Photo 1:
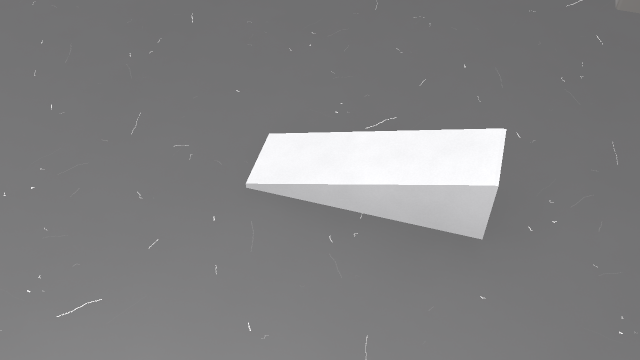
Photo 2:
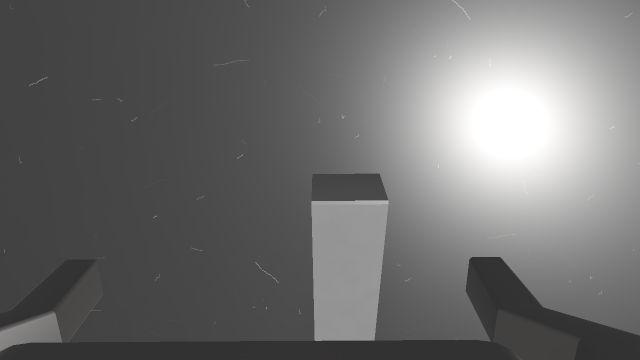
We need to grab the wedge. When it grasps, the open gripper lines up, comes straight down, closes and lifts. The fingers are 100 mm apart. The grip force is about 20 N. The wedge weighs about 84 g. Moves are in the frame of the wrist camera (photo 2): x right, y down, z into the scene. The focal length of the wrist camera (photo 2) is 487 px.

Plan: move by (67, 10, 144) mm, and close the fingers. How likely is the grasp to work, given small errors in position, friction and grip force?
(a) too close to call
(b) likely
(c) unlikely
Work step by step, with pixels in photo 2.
Open fingertips: (332, 245) and (508, 244)
Their height above the table: 11 mm
Way in: a finger hits the wedge at (318, 251).
Answer: c

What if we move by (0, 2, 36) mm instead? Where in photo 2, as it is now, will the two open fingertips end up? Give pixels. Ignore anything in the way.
(147, 262) and (435, 260)

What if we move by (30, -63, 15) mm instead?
(222, 61) and (552, 58)

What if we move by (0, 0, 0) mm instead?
(100, 276) and (467, 273)

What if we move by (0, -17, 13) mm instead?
(120, 213) and (453, 211)

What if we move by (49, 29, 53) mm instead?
(292, 325) and (554, 324)
